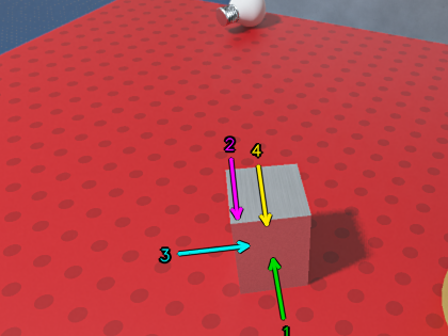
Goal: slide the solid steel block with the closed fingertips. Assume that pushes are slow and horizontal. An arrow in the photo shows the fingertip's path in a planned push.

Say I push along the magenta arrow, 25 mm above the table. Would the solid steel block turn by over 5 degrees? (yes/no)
yes
